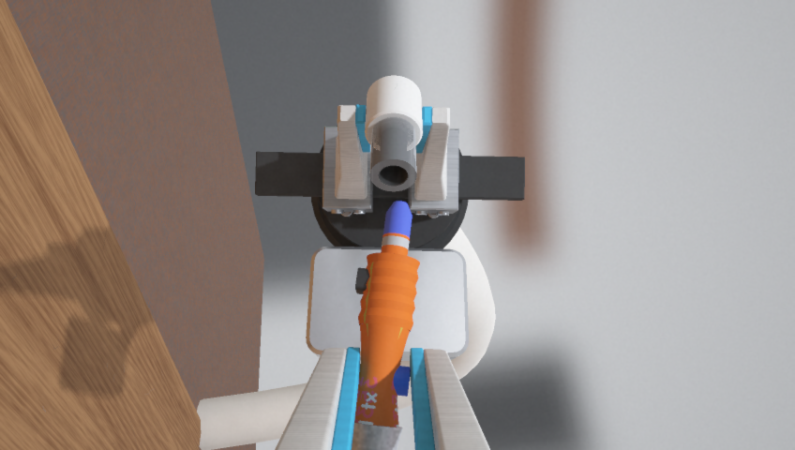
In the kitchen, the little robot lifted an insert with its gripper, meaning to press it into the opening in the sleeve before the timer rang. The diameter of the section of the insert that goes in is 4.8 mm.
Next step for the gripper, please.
Tilt the insert's tail end 7° right and 19° toward the camera, pivoting on its tip. Shift the insert 1.4 mm left and 0.6 mm away from the camera. Then guide it straight in.
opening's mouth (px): (393, 175)
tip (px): (400, 203)
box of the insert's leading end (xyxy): [393, 200, 407, 206]
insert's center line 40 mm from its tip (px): (371, 433)
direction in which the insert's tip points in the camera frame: [0.12, -0.94, 0.33]
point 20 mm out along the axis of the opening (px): (392, 260)
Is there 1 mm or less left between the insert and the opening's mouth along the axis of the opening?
no
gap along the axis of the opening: 7.6 mm
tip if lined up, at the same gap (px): (393, 205)
